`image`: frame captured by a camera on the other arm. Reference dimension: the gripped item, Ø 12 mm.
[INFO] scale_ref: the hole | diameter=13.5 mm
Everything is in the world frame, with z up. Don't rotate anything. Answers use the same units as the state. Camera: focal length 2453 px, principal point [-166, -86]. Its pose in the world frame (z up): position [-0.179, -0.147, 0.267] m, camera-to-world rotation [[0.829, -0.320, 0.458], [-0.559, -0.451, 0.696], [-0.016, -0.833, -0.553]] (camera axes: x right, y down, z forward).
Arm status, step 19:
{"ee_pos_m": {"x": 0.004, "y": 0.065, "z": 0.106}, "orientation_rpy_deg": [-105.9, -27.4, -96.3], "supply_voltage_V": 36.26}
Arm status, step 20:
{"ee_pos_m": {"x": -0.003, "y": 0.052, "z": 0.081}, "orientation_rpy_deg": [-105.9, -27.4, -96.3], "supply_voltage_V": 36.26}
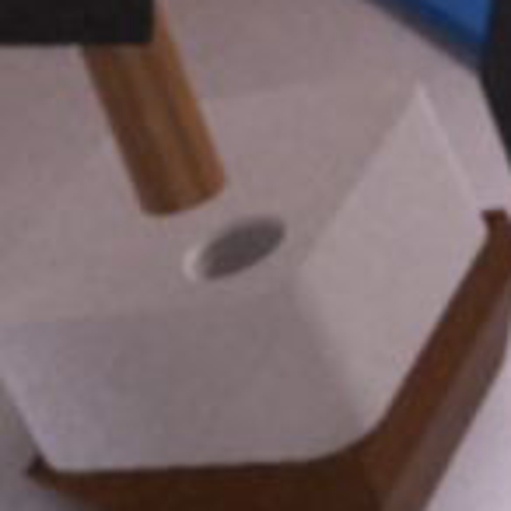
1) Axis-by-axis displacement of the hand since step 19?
{"x": -0.007, "y": -0.013, "z": -0.025}
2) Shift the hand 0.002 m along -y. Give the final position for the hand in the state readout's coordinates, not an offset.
{"x": -0.003, "y": 0.050, "z": 0.081}
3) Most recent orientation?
[-105.9, -27.4, -96.3]
